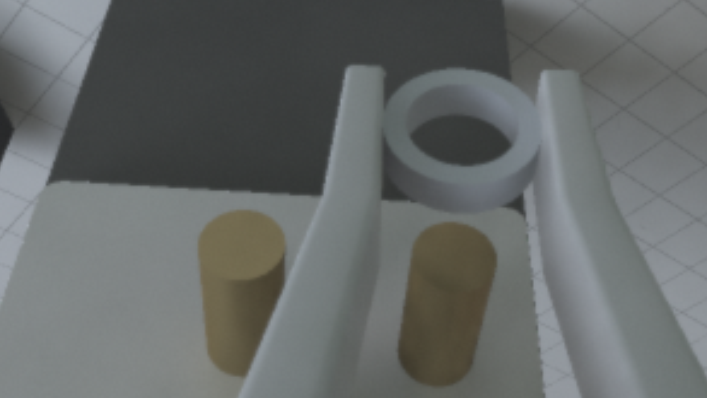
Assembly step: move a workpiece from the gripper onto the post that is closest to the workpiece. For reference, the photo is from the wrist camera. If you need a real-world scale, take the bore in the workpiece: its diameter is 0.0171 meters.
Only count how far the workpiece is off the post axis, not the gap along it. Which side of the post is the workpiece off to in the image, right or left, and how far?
Left, 2.2 mm
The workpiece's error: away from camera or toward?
Away from the camera.
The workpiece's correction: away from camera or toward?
Toward the camera.
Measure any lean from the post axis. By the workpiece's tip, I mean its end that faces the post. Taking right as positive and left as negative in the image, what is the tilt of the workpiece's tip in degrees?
3°
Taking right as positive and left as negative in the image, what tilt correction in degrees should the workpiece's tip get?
-3°
